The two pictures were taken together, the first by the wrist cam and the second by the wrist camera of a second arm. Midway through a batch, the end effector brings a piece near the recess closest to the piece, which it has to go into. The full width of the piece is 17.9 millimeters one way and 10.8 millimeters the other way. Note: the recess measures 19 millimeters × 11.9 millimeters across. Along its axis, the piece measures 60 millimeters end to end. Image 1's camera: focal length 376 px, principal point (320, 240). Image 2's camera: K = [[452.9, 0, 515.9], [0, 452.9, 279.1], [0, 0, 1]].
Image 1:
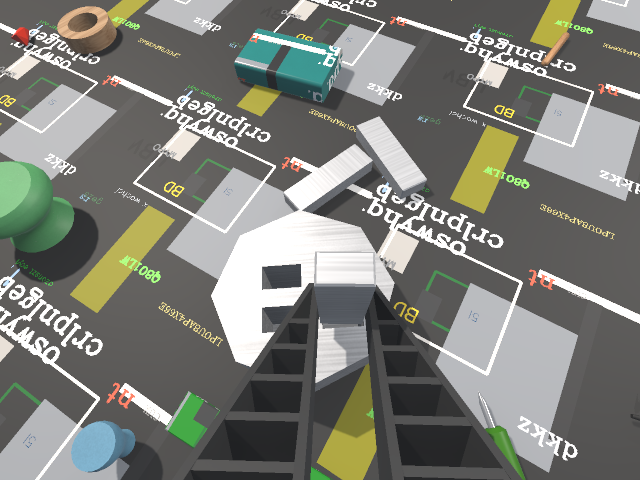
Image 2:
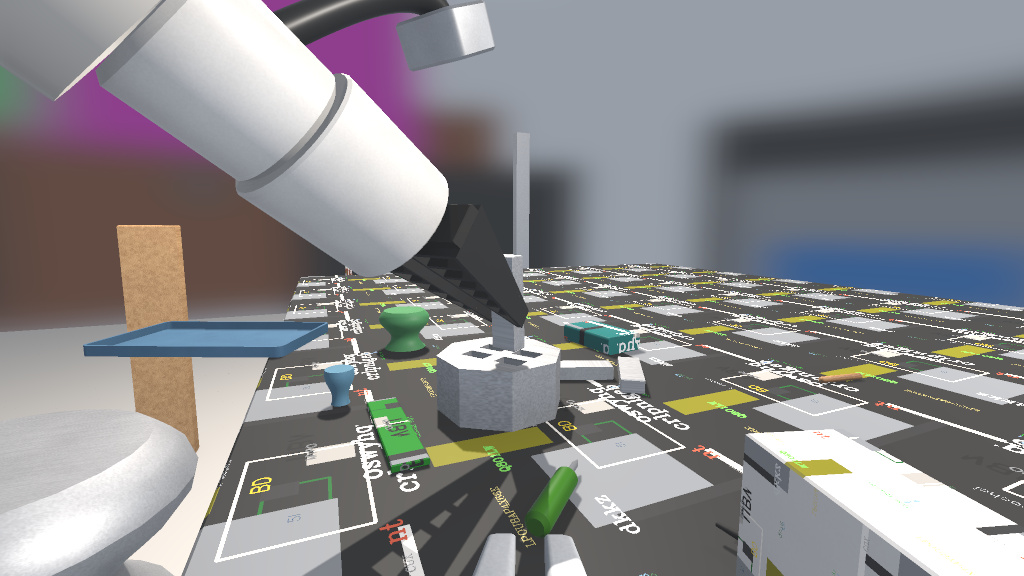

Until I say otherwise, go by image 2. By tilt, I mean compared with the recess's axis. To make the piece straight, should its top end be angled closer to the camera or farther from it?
It should be angled farther from the camera.
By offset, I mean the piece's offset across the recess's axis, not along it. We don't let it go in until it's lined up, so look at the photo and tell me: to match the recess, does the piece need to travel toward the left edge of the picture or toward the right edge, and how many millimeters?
Toward the right edge, 1.3 mm
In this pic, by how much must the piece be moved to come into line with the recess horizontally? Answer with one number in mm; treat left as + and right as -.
-1.3 mm
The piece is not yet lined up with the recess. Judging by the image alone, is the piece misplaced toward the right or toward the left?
Toward the left
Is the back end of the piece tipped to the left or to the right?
left
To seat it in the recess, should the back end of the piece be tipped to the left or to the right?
right
